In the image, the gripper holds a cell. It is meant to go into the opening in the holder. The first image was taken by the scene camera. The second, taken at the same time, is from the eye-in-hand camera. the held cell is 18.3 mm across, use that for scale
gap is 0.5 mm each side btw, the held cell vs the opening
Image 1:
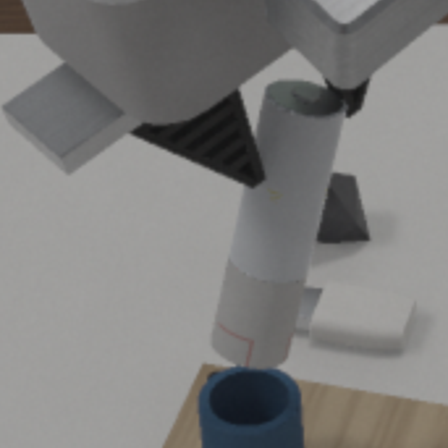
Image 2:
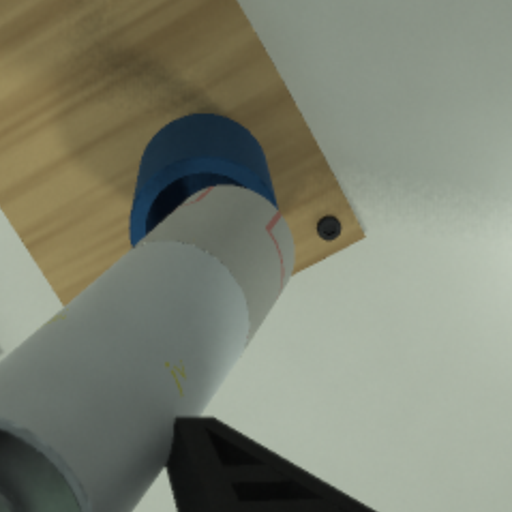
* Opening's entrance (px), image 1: [249, 398]
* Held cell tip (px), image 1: [249, 348]
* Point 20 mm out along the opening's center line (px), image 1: [244, 335]
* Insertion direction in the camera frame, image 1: [-0.01, 0.72, 0.69]
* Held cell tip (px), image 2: [231, 248]
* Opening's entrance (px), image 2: [205, 230]
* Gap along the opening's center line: 21.6 mm
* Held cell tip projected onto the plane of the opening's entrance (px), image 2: [226, 197]
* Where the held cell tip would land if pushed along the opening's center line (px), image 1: [254, 416]
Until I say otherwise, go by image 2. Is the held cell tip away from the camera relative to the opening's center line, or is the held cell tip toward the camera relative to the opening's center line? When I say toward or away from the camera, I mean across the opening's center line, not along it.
Toward
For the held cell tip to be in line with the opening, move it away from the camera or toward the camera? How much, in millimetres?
5.3 mm away
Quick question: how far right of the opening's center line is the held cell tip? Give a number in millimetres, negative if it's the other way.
3.8
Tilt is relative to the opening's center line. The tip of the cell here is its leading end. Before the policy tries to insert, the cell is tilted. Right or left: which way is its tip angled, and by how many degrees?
Right, 18 degrees
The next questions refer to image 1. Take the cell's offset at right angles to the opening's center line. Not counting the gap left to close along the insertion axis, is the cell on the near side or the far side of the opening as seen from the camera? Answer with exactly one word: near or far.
near
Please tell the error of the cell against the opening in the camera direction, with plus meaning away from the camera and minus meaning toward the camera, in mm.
-6.4 mm
